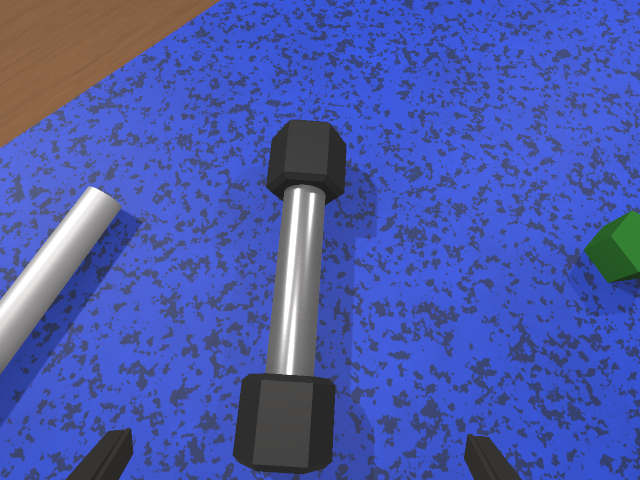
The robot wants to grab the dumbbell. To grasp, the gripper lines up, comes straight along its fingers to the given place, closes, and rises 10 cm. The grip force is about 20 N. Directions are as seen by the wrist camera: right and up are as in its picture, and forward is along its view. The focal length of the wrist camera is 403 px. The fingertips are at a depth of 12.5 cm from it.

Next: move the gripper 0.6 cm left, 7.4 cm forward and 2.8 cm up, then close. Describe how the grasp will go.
It slips out of the fingers as they lift.

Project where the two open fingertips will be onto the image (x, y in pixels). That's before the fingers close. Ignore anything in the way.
(191, 307) and (400, 313)

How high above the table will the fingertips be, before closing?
3.1 cm

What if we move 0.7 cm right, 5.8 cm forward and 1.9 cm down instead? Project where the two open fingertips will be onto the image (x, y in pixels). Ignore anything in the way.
(207, 417) and (434, 421)

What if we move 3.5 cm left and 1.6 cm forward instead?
(52, 417) and (349, 422)

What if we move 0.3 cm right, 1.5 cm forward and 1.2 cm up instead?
(161, 383) and (457, 389)

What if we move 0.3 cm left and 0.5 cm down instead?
(124, 455) and (457, 460)
